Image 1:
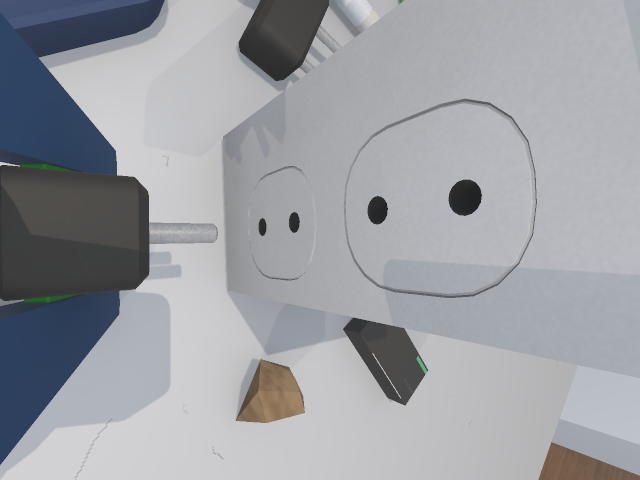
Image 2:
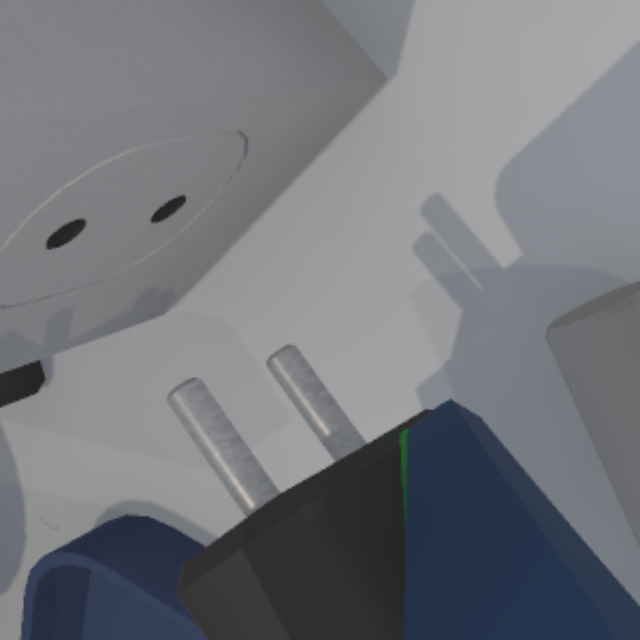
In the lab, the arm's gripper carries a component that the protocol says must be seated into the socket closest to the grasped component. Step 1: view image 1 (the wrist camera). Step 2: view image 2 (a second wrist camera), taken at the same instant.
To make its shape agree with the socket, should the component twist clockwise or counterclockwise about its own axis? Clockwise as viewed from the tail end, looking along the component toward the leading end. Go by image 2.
Counterclockwise

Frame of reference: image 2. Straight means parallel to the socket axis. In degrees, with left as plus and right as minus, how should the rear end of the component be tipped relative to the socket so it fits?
-2°

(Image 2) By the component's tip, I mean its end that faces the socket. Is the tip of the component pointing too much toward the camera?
No

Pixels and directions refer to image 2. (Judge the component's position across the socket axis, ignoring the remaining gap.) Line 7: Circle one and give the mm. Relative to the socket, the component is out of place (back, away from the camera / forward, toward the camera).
Forward, toward the camera, 3.0 mm

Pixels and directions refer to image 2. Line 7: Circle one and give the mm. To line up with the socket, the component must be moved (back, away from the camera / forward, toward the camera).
Back, away from the camera, 3.0 mm
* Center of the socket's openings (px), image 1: [277, 224]
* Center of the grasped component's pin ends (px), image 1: [199, 233]
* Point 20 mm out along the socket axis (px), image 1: [209, 224]
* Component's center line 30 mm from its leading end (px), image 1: [48, 233]
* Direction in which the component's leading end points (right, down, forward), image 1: [0.78, -0.01, 0.63]
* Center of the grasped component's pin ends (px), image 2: [233, 368]
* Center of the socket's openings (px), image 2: [120, 221]
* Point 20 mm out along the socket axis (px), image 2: [215, 353]
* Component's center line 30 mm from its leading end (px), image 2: [390, 585]
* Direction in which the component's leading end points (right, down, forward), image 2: [-0.59, -0.73, 0.35]
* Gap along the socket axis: 23.1 mm
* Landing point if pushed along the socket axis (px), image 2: [119, 211]
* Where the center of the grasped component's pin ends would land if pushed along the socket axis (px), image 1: [280, 232]

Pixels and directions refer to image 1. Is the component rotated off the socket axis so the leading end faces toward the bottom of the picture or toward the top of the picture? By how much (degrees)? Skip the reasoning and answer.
Down, 1 degree
